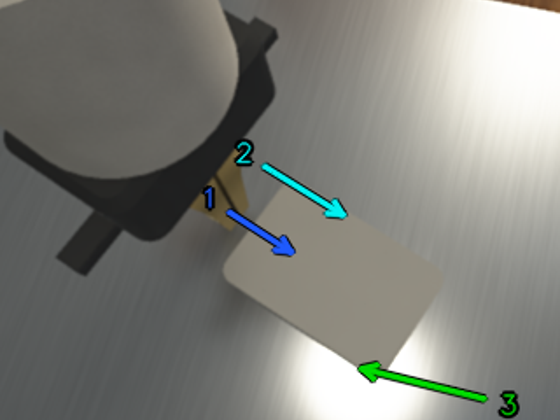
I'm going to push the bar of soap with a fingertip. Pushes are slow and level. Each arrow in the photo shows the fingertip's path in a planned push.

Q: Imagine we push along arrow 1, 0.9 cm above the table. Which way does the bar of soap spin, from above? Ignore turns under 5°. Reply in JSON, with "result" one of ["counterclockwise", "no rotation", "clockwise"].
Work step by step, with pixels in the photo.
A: The push goes from (229, 212) to (290, 251).
In the photo, it goes mostly right.
The center of mass is at (334, 280).
The push's line passes through the center of mass.
Pushing right, through the center of mass, slides it with almost no turn.
Answer: {"result": "no rotation"}
